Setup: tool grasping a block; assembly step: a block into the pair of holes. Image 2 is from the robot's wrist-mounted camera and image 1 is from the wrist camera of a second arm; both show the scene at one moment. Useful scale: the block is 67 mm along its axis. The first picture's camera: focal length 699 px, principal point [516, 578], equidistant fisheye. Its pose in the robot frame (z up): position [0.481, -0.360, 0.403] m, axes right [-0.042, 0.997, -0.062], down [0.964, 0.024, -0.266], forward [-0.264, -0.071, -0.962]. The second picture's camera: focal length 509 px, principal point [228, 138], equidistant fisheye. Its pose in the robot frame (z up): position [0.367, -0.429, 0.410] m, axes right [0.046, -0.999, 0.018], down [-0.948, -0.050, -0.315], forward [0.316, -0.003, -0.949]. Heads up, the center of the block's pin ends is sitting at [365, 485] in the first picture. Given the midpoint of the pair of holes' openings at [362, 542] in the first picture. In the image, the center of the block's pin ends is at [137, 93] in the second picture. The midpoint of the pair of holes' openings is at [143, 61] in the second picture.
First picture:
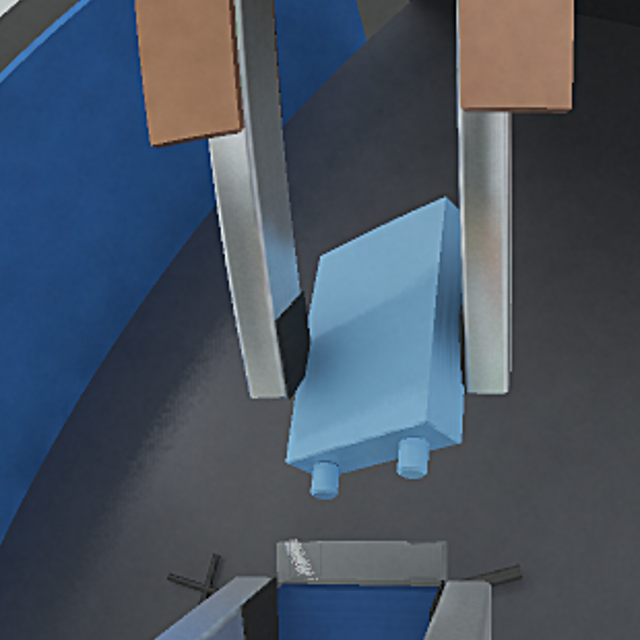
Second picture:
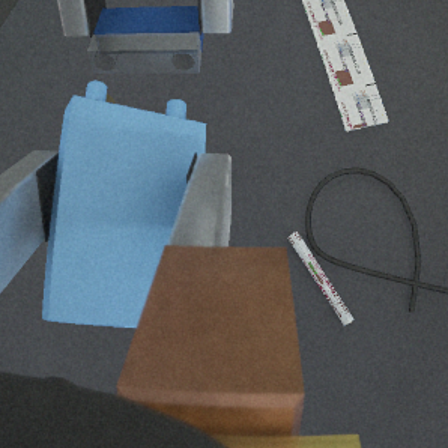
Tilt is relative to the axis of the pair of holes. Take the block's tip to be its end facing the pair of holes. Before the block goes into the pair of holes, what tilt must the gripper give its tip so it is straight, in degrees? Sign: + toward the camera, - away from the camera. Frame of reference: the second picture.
-18°
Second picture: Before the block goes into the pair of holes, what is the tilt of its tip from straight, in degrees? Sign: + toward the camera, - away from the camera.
+18°
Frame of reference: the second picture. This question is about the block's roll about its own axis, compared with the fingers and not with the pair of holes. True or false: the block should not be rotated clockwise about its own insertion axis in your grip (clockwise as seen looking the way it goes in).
True
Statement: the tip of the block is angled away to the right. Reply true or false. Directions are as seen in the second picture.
false
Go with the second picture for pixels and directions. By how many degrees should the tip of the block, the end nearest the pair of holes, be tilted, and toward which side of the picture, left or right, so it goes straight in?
6° to the right
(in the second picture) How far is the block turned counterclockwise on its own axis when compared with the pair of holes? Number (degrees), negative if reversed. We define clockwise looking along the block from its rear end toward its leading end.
-30
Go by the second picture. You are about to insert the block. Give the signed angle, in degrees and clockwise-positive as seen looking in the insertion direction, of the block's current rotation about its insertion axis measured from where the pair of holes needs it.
+30°
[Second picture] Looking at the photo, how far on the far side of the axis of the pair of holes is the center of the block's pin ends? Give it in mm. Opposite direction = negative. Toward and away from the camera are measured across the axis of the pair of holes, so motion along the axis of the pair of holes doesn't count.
2.0
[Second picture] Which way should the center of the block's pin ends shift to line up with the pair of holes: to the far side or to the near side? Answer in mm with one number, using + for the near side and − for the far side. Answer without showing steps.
2.0
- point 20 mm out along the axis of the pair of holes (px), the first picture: [363, 445]
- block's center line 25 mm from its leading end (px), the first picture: [375, 381]
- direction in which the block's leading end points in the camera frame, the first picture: [-0.02, 0.97, -0.23]
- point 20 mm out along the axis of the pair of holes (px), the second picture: [132, 108]
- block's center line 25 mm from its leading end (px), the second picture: [130, 174]
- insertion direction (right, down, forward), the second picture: [0.04, -0.77, 0.64]
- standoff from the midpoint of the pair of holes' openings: 11.8 mm
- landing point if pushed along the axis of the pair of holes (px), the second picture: [143, 66]
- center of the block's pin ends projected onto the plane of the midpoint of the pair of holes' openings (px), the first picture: [365, 541]
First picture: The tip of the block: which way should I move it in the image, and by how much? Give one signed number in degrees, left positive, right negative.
-4°
